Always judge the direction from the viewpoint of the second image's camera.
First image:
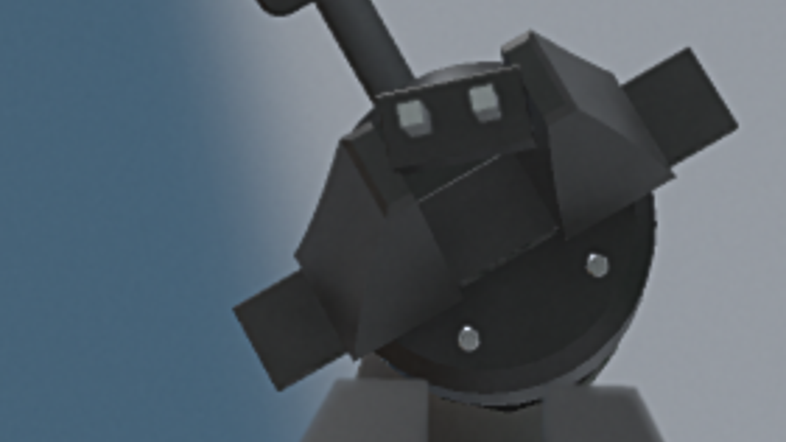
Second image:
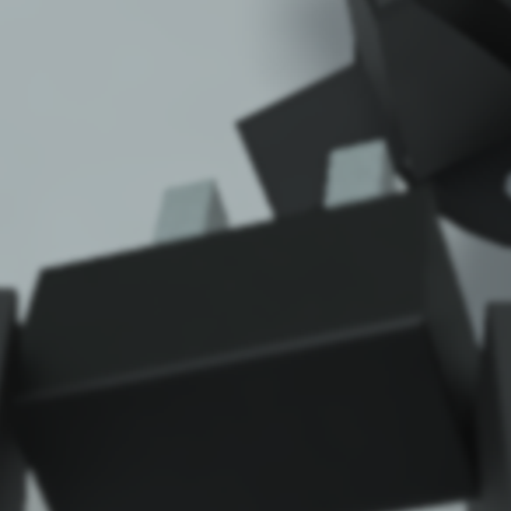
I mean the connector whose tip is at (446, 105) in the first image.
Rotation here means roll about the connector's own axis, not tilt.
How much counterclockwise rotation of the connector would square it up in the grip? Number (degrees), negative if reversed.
-19

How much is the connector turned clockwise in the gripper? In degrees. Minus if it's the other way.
-19
